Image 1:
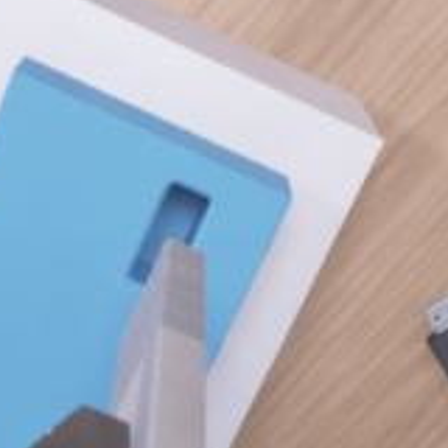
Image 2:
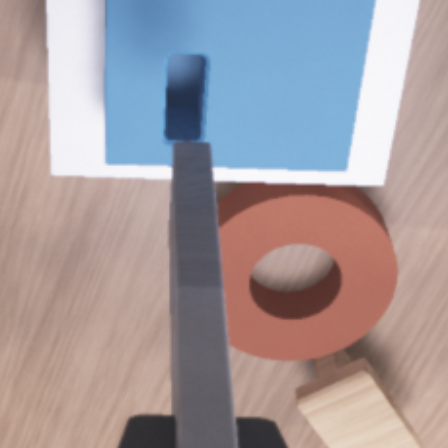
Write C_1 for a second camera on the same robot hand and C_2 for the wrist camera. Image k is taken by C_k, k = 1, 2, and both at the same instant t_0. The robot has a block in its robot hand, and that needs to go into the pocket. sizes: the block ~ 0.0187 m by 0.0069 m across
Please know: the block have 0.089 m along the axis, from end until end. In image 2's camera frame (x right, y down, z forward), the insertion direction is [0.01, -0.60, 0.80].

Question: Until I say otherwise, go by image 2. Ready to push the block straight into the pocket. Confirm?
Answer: Yes. It's lined up and straight, so slide it straight in.
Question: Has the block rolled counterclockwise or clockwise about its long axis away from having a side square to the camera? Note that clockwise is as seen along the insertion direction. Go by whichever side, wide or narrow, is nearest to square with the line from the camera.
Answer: Clockwise
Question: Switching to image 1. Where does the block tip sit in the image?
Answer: (163, 298)
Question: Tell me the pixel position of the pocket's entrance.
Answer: (169, 240)
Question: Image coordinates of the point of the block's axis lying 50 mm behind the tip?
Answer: (152, 411)
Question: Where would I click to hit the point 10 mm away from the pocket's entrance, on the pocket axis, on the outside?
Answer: (168, 255)
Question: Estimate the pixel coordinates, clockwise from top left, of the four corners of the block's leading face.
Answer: (167, 236), (208, 254), (159, 357), (119, 340)
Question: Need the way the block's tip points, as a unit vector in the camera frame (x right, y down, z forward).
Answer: [0.00, -0.38, 0.92]
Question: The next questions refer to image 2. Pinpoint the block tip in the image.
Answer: (189, 187)
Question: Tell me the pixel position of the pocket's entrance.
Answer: (184, 100)
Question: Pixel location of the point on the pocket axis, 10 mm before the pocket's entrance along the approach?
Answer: (185, 121)
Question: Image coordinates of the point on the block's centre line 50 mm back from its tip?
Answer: (197, 361)
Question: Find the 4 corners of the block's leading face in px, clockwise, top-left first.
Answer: (173, 140), (211, 142), (205, 231), (168, 229)
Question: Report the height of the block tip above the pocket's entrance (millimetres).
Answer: 36 mm
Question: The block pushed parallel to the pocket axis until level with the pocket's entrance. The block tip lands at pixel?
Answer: (185, 100)
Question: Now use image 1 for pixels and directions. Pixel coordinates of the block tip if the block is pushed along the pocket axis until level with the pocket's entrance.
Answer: (168, 240)
